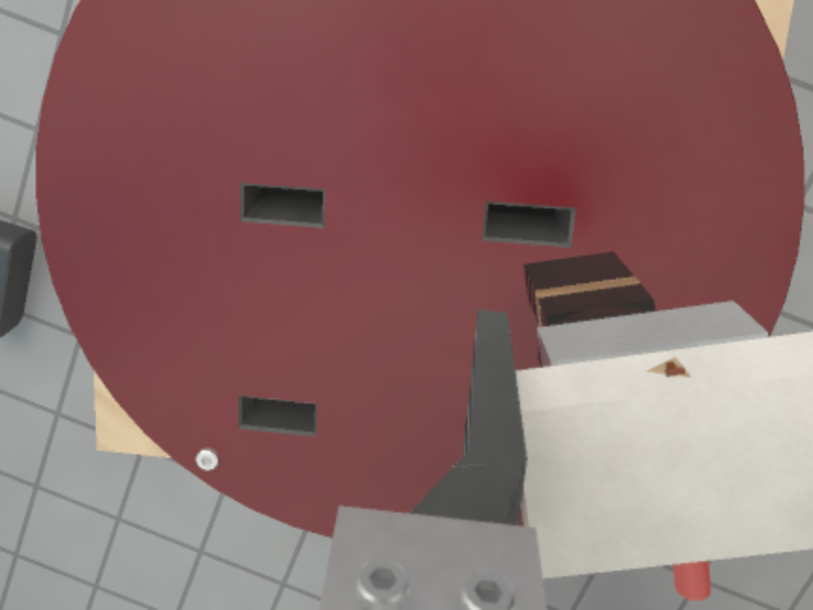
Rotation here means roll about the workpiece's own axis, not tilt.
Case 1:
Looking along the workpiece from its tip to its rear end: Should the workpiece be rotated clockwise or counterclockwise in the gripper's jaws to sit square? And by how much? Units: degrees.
counterclockwise, 13 degrees
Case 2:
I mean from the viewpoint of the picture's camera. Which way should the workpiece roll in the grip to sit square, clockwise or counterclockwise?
clockwise
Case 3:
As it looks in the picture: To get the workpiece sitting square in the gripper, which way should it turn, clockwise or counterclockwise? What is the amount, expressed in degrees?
clockwise, 13 degrees
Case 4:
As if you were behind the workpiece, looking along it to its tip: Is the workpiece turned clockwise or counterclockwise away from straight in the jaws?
counterclockwise
